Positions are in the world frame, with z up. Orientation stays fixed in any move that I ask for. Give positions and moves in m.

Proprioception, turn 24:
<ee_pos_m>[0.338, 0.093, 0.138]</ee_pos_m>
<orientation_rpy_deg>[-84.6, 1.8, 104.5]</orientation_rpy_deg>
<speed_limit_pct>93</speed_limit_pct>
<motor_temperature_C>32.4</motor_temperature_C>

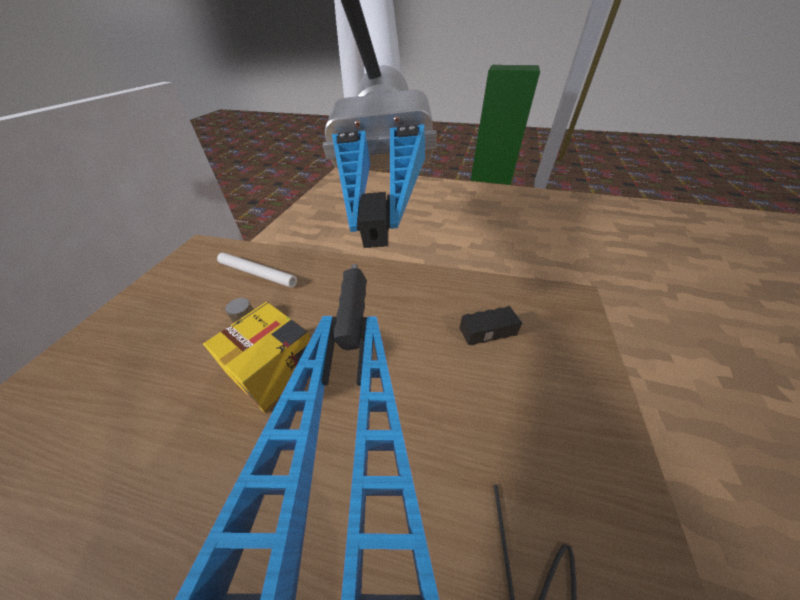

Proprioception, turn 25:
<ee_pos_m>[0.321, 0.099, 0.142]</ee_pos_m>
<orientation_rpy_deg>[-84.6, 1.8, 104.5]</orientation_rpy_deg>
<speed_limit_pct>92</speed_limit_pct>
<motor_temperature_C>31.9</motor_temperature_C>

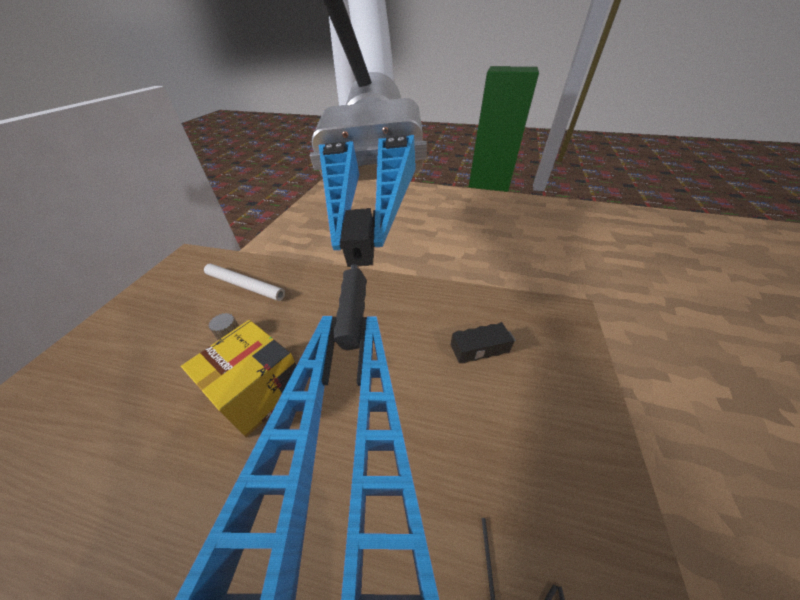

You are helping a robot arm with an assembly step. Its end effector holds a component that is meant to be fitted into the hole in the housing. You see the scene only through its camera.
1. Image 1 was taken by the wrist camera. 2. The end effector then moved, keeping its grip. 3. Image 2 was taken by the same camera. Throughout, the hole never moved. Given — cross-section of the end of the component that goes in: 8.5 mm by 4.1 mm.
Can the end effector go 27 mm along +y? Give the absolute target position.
[0.321, 0.126, 0.142]
